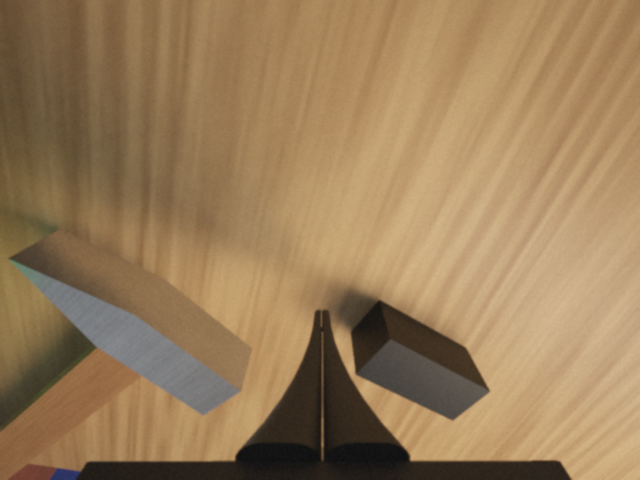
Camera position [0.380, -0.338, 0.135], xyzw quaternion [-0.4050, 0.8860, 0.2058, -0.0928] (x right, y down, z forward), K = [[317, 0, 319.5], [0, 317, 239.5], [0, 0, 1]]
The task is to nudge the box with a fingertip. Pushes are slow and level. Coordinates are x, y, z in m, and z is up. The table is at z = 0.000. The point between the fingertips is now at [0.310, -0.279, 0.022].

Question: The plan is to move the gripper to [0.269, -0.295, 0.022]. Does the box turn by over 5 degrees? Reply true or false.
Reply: true
